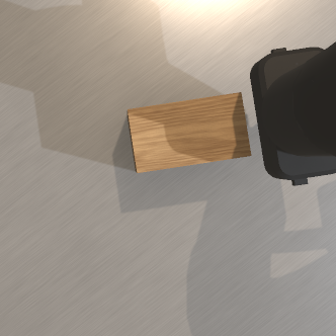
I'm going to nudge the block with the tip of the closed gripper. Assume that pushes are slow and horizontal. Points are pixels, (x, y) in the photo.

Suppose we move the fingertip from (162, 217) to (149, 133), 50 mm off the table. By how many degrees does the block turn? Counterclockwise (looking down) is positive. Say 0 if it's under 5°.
-36
